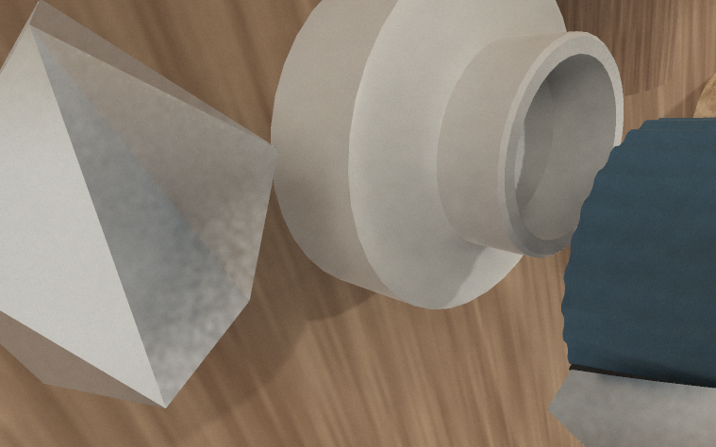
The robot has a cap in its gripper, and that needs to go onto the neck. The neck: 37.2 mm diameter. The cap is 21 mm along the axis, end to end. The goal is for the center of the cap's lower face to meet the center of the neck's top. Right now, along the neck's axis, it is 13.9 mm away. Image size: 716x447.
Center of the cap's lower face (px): x=636, y=260
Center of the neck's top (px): x=568, y=150
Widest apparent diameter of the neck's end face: 223 px
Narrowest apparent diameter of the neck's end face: 110 px
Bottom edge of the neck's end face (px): x=543, y=254
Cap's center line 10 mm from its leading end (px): x=709, y=272
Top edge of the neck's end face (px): x=595, y=39
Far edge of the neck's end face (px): x=616, y=162

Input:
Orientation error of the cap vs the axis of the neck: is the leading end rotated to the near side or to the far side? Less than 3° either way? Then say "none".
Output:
none

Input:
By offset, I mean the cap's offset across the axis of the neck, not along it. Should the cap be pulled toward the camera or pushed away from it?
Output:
pulled

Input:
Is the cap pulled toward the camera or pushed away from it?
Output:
pushed
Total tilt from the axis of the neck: 2.9°
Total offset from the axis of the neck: 15.9 mm
